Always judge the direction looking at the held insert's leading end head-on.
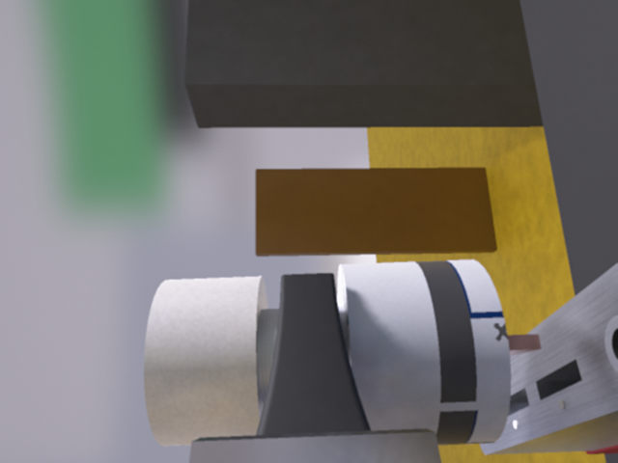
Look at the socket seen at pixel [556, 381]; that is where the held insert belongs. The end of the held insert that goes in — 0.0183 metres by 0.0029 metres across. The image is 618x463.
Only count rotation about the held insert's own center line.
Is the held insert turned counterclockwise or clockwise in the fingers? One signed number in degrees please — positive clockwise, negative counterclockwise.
-26.3
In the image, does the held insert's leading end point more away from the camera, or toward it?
Away
